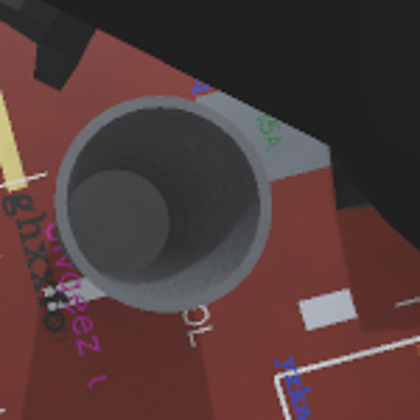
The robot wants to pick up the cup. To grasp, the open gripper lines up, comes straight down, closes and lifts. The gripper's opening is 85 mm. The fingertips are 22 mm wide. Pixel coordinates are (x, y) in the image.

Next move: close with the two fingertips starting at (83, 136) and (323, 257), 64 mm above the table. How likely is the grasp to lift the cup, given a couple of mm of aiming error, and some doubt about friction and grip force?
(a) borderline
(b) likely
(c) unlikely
c
